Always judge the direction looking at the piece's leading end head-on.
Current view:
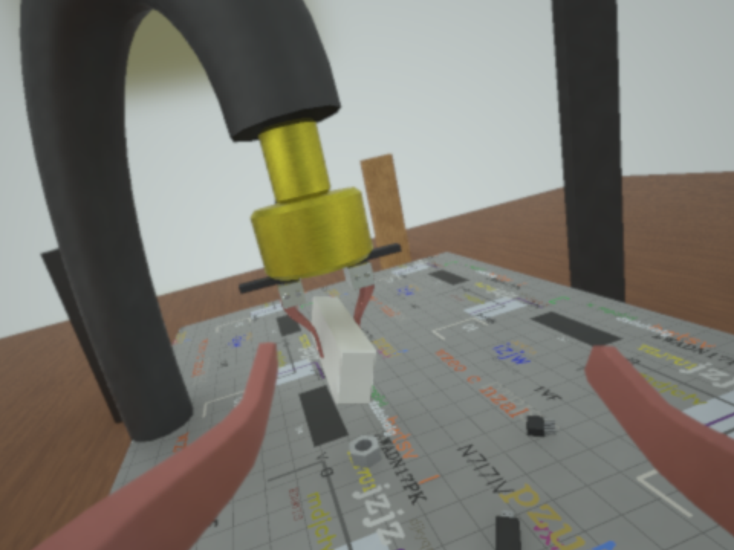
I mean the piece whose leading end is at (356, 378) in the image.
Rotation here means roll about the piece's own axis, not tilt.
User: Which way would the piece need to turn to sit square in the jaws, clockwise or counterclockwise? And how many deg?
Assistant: Counterclockwise, 18°

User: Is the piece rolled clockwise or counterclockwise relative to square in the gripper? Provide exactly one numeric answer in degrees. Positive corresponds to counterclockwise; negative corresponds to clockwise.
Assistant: -18
